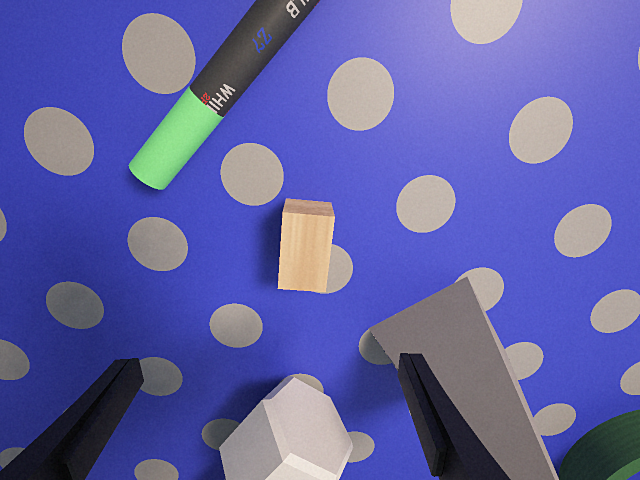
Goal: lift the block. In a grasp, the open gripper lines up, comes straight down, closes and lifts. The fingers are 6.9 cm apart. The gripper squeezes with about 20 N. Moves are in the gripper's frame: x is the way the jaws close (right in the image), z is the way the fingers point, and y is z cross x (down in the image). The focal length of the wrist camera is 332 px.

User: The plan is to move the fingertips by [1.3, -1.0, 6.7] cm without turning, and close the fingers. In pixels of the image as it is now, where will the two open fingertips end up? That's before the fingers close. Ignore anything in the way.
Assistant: [238, 241] and [391, 240]

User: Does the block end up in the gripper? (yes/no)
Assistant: yes
